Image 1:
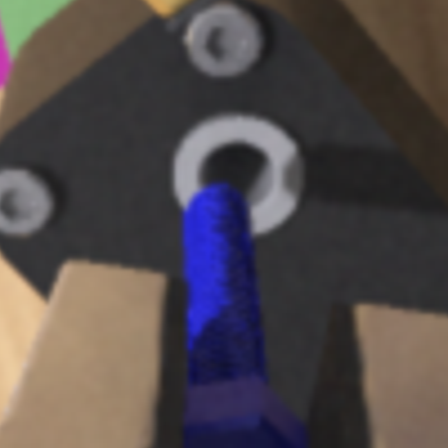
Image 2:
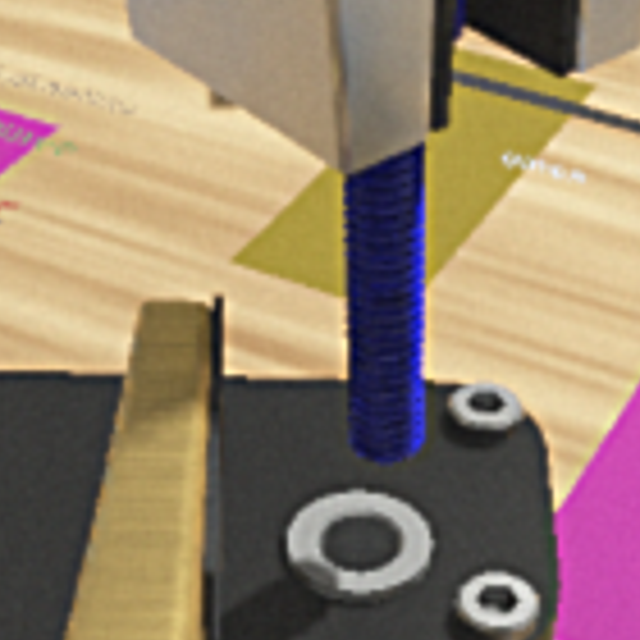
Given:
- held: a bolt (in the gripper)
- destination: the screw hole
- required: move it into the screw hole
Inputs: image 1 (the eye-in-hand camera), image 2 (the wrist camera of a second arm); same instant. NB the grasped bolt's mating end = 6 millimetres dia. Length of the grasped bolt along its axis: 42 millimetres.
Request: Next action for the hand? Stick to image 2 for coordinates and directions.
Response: Move the bolt 1.9 mm left and 0.8 mm to the near side. Then slide it straight in.
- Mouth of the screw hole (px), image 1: (238, 177)
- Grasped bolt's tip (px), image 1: (217, 215)
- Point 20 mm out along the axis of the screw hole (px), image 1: (239, 275)
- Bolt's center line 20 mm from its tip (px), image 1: (224, 326)
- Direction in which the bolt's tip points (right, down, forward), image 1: [-0.03, -0.46, 0.89]
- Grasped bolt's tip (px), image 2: (385, 440)
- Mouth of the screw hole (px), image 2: (359, 540)
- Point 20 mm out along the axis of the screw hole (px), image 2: (364, 348)
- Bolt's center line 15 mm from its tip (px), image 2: (384, 289)
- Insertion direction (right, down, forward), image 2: [-0.02, 0.80, 0.60]
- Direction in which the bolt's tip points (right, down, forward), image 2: [0.01, 0.79, 0.61]
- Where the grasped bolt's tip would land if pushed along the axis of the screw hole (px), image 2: (382, 534)
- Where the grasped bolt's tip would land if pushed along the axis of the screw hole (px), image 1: (218, 168)
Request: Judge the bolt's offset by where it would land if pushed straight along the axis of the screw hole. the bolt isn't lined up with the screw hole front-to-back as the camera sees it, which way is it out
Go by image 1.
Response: forward, toward the camera
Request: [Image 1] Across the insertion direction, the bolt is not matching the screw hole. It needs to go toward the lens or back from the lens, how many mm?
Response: Back from the lens, 0.9 mm.
